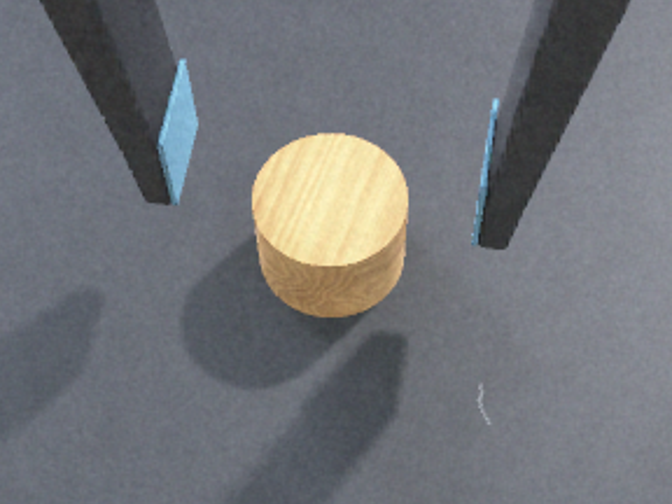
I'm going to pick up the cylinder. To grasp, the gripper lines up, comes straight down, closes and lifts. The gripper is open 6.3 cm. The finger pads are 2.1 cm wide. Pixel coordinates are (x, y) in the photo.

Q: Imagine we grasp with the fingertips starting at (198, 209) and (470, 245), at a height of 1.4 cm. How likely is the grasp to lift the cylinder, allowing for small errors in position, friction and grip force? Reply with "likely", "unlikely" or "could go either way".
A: likely
